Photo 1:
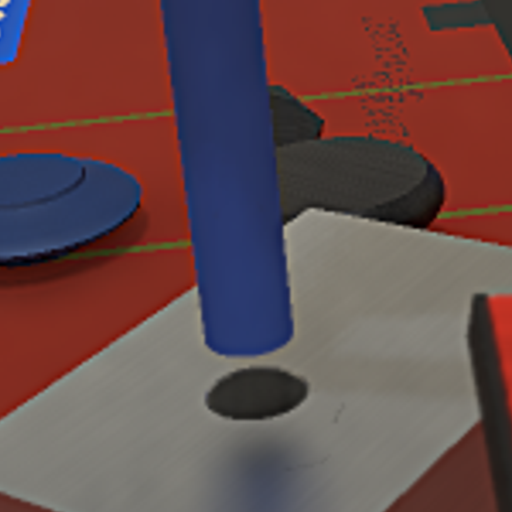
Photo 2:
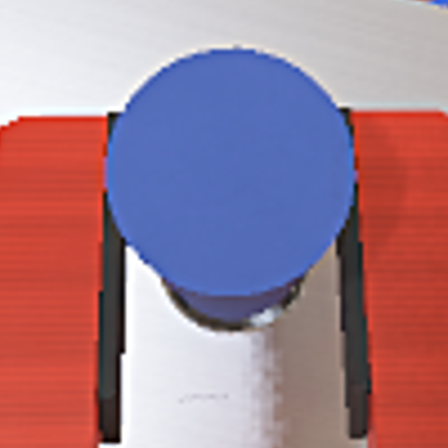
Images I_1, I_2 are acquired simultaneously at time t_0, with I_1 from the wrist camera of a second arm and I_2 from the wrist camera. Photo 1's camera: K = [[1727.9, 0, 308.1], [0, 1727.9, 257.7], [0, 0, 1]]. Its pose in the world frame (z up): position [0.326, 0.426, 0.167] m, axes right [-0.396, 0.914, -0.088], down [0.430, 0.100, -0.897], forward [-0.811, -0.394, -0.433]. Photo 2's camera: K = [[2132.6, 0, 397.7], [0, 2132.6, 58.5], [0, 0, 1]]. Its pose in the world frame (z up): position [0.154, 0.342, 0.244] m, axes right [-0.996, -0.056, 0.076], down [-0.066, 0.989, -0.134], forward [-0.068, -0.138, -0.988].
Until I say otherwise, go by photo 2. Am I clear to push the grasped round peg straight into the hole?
Yes. It's lined up and straight, so guide it straight in.
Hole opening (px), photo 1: (256, 392)
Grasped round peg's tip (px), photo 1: (249, 335)
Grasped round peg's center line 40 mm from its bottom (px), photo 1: (213, 36)
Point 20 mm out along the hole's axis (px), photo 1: (240, 254)
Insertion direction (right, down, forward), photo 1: [0.09, 0.90, 0.43]
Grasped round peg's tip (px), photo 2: (233, 251)
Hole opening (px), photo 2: (234, 256)
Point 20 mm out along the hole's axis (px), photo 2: (235, 246)
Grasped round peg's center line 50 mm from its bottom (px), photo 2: (232, 215)
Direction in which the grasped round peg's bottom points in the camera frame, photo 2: [-0.08, 0.13, 0.99]
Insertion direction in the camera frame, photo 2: [-0.08, 0.13, 0.99]
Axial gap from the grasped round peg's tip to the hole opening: 9 mm
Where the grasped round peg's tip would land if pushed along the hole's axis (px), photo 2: (233, 256)
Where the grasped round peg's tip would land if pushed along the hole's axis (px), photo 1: (256, 393)

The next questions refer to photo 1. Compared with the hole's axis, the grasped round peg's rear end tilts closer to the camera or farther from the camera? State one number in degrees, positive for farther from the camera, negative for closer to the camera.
0
